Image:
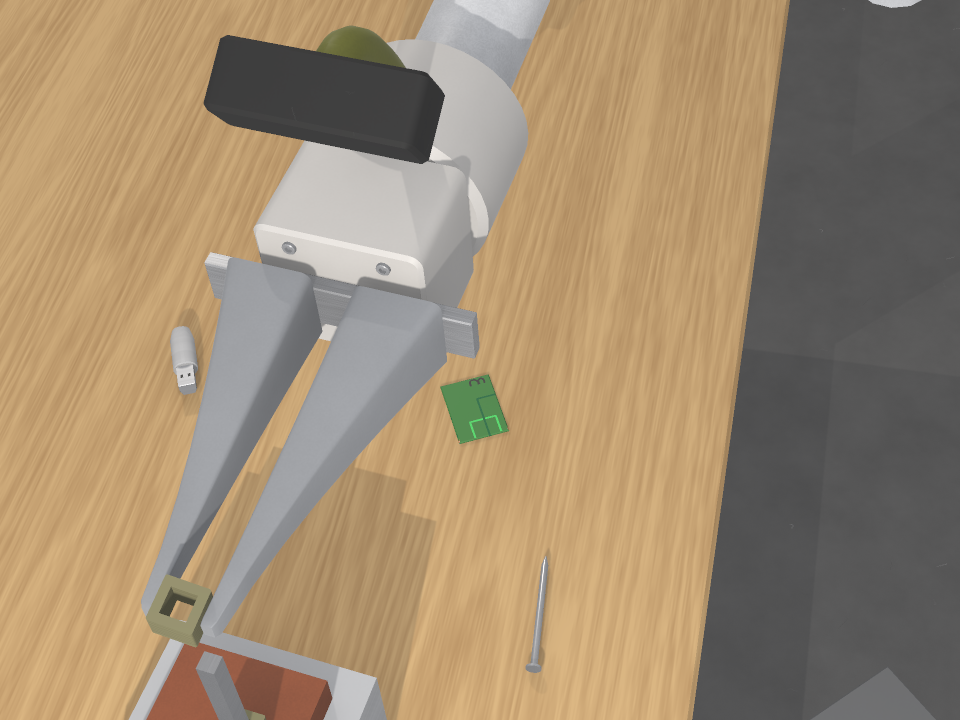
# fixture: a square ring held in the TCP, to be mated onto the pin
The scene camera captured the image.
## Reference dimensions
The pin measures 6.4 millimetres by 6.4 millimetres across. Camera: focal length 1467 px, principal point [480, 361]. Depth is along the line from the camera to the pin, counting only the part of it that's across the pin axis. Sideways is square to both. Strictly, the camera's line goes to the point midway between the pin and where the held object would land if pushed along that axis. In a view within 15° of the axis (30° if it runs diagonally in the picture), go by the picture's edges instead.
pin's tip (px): [209, 662]
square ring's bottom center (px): [184, 617]
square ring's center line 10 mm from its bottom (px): [179, 607]
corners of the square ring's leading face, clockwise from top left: [171, 587], [216, 603], [196, 648], [151, 632]
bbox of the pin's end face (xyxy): [195, 651, 222, 674]
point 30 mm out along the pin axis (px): [189, 616]
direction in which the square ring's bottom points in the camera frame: [-0.05, 0.46, 0.89]
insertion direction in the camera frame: [0.05, 0.62, 0.79]
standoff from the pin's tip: 32 mm
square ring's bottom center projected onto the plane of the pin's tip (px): [205, 666]

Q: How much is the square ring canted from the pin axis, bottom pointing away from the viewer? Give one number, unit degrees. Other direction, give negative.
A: 12

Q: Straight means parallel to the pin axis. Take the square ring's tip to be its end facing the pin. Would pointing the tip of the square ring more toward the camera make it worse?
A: No

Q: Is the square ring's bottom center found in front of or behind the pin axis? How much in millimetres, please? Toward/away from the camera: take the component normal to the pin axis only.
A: in front, 1 mm

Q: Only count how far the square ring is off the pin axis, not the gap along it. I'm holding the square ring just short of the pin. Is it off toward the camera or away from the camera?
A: It's off toward the camera.

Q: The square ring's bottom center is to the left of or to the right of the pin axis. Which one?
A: left
